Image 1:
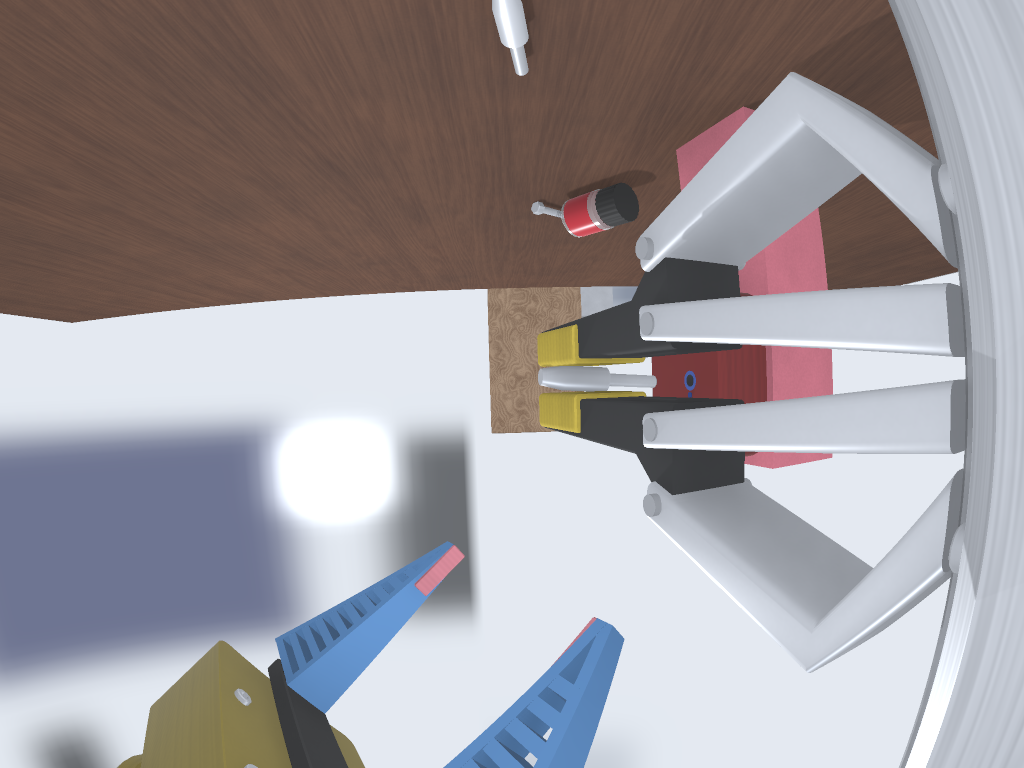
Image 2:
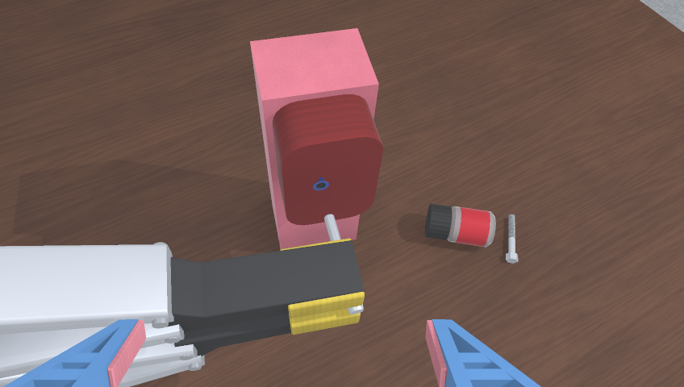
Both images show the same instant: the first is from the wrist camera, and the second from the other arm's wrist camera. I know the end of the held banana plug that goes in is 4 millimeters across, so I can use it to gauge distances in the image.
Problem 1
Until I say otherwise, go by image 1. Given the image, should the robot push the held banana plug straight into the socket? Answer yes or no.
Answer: No. Swing the held banana plug's rear end 4 deg toward the bottom of the picture and 2 deg toward the viewer, pivoting on its tip. Then push it straight in.
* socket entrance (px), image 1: [690, 380]
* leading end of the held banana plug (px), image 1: [654, 381]
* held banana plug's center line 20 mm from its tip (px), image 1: [599, 379]
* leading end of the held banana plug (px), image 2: [328, 215]
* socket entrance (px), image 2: [321, 185]
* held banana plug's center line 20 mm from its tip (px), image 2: [342, 262]
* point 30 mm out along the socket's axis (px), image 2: [337, 250]
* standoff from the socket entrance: 14.4 mm
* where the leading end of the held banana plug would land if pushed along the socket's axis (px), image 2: [320, 185]
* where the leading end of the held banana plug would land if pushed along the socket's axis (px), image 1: [690, 380]
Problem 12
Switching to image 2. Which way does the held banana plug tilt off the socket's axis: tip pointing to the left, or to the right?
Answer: left
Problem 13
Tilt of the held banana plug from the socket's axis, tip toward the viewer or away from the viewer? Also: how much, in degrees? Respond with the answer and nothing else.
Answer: 4 deg toward
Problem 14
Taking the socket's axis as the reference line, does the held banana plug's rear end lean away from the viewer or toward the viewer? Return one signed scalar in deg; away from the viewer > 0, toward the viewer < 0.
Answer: 4
